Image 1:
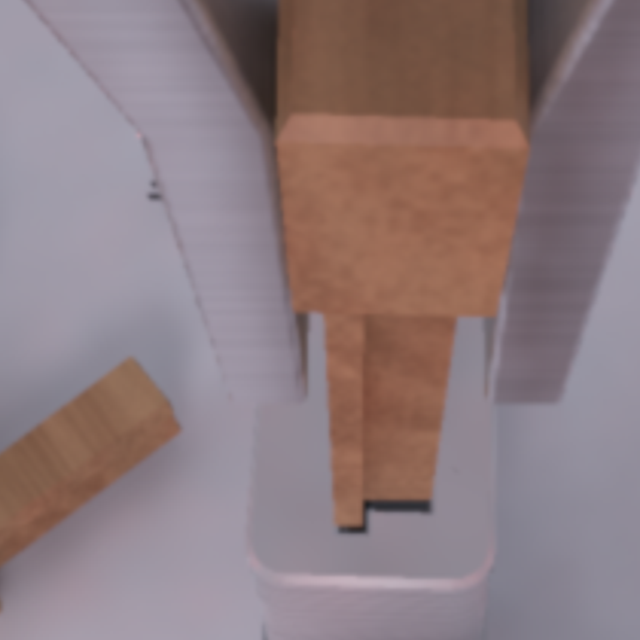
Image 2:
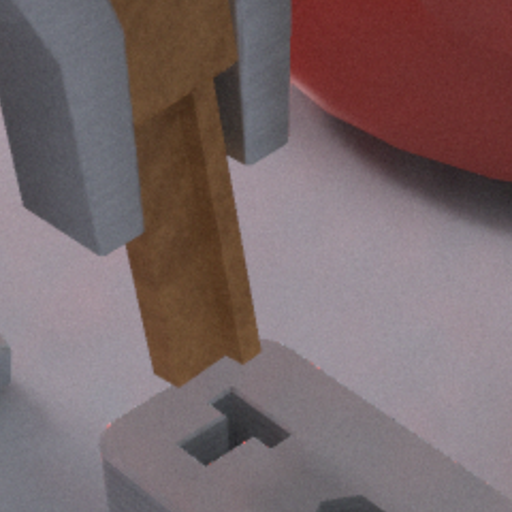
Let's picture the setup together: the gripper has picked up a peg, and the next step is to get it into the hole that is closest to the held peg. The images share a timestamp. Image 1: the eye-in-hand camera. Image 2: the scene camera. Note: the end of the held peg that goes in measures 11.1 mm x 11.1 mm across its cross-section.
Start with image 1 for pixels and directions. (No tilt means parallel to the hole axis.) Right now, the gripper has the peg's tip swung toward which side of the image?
Left
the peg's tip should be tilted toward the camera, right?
yes
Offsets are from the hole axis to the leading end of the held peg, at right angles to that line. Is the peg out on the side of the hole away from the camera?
No
